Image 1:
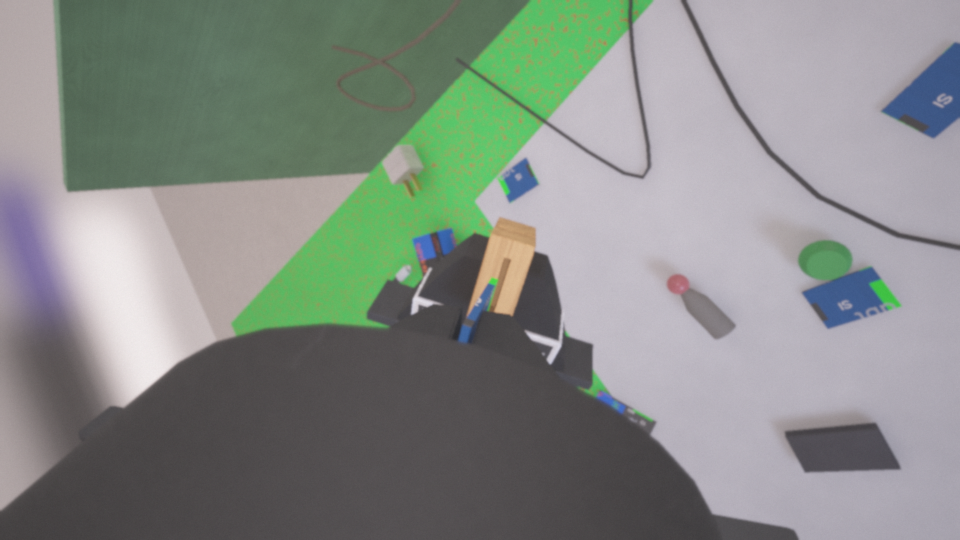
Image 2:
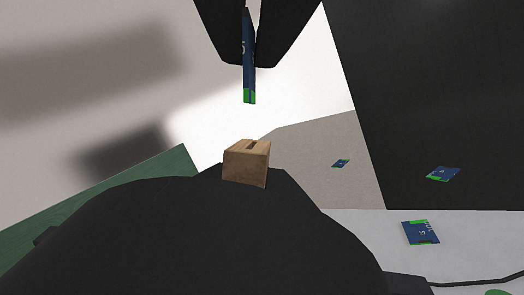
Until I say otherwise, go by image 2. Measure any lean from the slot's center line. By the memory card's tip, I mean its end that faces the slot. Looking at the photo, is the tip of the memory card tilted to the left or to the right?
To the right.
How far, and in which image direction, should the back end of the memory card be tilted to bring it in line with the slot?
5° to the right
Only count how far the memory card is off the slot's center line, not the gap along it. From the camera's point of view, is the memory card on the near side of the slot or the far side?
The near side.
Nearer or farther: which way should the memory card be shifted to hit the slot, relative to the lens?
Farther
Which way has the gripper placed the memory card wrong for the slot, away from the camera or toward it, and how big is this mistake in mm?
Toward the camera, 1 mm.
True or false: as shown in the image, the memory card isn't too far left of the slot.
False
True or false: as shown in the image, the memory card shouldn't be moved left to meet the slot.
True
